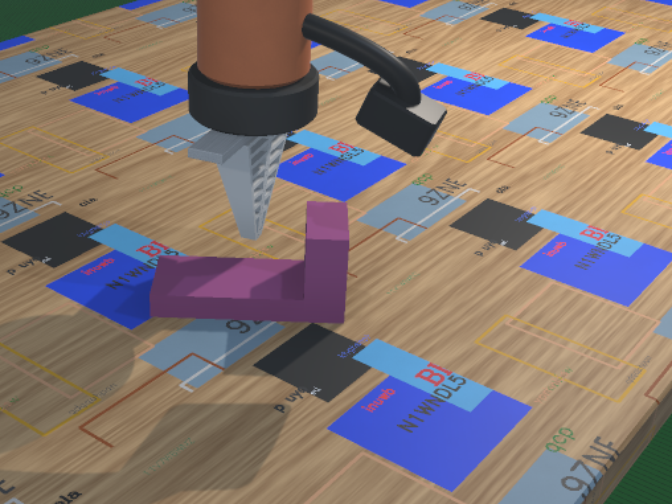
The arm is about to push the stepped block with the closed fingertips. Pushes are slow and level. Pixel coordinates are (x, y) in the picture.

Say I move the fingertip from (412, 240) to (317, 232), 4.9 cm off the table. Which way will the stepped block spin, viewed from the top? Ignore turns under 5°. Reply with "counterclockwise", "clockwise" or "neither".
neither
